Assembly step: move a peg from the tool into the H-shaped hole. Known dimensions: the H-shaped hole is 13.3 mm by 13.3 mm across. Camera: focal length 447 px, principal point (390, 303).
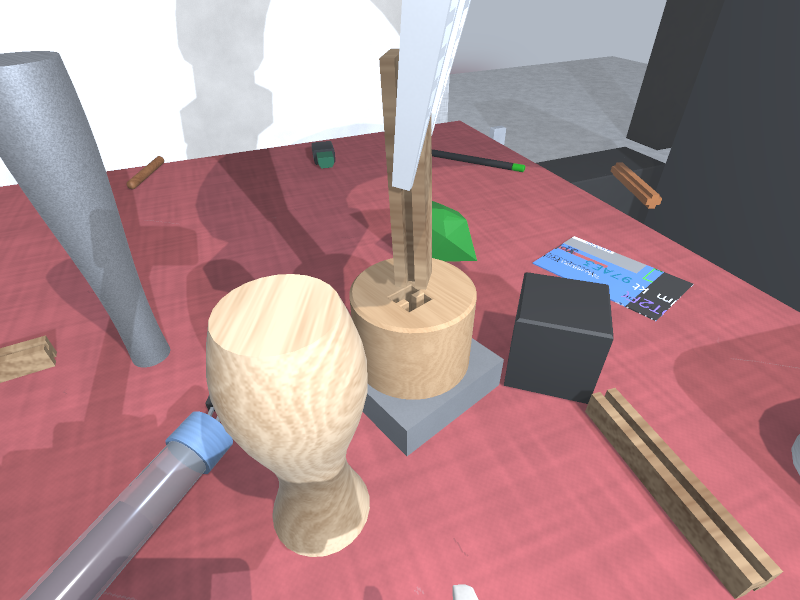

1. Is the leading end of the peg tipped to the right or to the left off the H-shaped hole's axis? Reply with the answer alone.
right
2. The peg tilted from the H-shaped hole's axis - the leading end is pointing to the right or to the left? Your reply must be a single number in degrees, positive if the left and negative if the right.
-2
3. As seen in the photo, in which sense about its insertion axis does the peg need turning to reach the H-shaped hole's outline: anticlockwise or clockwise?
clockwise
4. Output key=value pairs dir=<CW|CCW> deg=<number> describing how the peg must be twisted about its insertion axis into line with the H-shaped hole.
dir=CW deg=35
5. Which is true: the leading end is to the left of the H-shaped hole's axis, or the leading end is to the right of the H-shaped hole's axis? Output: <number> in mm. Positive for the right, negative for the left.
1.5
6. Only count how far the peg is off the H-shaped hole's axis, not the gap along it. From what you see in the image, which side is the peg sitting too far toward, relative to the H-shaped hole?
The right
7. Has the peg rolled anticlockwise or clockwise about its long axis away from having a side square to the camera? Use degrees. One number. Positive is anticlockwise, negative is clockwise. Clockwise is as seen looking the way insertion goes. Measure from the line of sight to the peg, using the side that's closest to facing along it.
-14
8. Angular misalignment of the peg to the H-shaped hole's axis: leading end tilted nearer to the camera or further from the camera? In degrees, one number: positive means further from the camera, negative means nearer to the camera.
2
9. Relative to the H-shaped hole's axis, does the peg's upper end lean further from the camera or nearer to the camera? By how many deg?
2° nearer
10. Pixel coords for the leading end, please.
(413, 278)
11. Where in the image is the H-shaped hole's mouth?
(410, 297)
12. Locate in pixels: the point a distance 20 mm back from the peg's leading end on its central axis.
(412, 236)
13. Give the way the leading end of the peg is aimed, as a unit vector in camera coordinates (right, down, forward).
[0.06, 0.76, 0.64]
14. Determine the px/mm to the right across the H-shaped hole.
2.4
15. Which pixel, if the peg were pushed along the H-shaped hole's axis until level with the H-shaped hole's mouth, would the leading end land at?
(413, 297)
